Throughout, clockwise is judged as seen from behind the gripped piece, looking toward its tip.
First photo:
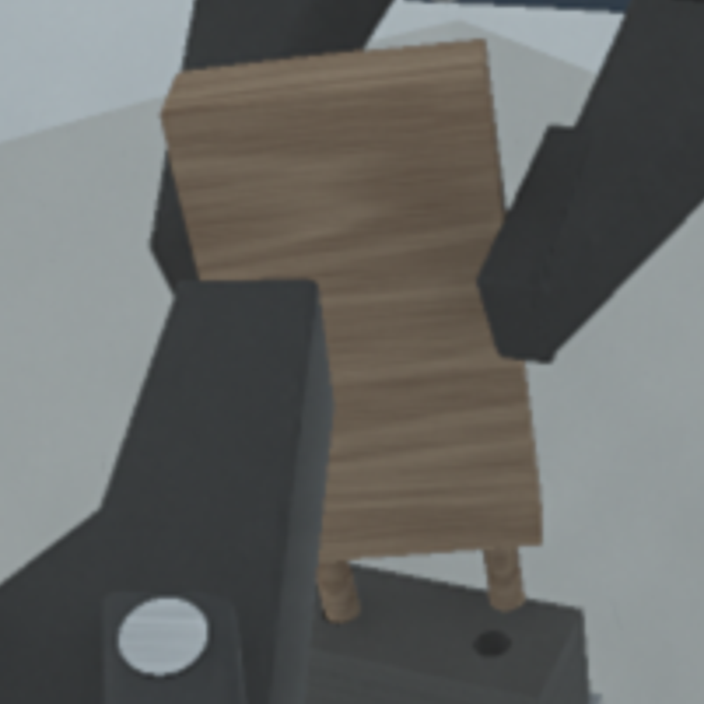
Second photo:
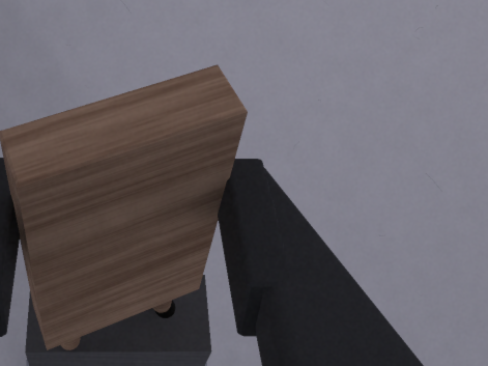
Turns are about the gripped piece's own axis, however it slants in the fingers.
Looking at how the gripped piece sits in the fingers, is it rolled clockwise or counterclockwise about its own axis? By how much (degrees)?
counterclockwise, 21.2 degrees
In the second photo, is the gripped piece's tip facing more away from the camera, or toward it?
away
